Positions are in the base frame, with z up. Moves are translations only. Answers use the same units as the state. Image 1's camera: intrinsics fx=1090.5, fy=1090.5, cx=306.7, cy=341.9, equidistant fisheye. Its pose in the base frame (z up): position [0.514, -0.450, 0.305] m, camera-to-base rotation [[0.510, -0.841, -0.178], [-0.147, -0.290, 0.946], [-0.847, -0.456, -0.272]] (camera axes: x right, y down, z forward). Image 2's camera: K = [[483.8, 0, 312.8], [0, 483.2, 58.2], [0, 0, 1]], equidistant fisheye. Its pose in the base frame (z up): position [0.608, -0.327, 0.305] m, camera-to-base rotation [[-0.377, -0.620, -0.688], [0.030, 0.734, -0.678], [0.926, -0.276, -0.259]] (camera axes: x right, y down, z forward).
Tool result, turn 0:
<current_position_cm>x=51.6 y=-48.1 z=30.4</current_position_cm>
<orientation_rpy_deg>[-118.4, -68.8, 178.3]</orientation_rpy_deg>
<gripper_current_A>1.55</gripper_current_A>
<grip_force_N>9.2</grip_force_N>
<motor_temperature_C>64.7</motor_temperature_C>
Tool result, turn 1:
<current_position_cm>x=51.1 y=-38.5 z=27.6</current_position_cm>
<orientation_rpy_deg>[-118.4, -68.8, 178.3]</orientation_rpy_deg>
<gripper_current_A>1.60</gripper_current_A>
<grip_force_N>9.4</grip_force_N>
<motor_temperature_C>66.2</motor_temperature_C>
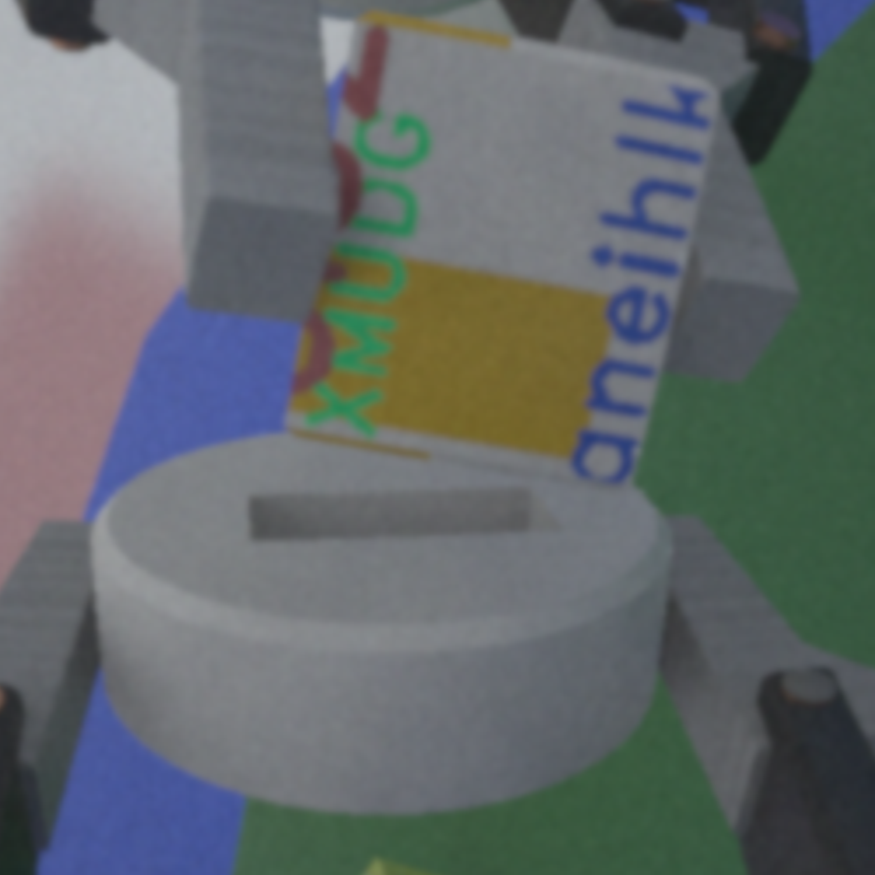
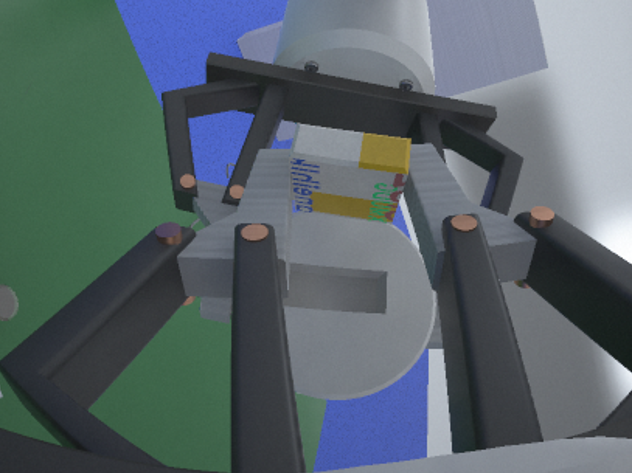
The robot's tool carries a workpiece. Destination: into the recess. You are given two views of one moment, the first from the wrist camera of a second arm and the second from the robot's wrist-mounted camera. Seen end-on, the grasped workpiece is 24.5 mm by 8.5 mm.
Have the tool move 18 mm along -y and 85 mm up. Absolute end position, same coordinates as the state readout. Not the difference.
x=51.1 y=-40.3 z=36.1
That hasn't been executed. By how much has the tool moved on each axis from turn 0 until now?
x=-0.5 y=9.6 z=-2.8
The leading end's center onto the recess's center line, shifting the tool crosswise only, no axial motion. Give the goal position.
x=51.0 y=-36.5 z=27.4
